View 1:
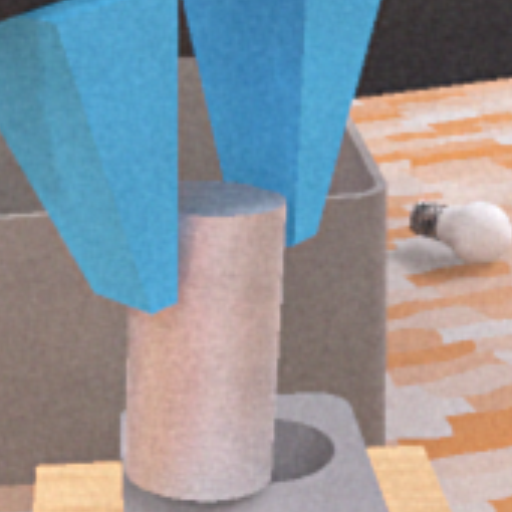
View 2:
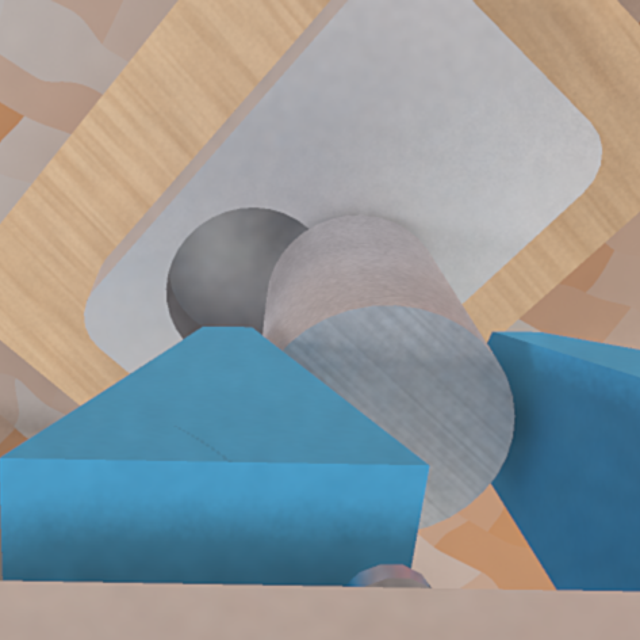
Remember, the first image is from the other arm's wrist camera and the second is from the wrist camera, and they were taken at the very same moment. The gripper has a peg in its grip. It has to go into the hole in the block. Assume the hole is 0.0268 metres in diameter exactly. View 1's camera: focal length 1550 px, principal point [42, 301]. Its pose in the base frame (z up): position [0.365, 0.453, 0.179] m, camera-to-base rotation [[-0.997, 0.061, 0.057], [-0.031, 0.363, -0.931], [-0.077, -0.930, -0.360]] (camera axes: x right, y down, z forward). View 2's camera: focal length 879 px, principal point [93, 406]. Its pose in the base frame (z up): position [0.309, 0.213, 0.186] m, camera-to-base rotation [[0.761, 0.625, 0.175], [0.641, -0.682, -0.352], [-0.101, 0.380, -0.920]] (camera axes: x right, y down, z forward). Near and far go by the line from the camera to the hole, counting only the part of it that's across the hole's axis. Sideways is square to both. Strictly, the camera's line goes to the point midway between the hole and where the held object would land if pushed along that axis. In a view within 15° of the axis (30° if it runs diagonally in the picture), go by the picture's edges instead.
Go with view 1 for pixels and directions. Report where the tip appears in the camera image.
[197, 470]
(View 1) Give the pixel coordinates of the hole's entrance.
[262, 449]
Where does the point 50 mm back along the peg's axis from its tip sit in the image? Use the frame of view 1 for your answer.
[208, 202]
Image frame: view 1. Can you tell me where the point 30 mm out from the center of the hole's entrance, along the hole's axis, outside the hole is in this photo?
[258, 300]
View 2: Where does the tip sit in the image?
[352, 299]
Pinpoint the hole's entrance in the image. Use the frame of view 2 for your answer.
[248, 291]
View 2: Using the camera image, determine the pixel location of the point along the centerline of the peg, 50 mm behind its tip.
[378, 423]
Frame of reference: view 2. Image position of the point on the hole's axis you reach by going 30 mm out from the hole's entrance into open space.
[263, 350]
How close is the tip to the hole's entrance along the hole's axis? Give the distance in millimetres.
2 mm
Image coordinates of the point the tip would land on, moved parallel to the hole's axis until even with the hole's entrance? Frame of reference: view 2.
[350, 296]
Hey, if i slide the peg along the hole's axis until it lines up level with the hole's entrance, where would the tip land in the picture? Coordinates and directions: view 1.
[198, 478]
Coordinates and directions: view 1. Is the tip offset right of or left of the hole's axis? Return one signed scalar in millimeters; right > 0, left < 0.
-12
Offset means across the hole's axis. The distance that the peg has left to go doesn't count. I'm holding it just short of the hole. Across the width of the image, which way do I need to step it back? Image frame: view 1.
To the right.
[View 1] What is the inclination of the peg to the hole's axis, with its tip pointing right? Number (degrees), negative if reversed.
-4
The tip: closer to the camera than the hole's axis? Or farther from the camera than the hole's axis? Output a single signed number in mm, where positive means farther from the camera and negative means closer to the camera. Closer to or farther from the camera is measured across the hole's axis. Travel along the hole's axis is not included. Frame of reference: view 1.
-11
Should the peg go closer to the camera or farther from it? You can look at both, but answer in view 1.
Farther
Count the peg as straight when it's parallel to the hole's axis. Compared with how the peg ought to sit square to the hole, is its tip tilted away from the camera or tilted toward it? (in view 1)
Toward it
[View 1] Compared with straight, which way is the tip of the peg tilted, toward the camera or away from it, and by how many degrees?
Toward the camera, 4°
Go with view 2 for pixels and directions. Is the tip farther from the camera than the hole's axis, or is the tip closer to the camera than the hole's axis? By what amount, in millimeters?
Farther, 8 mm
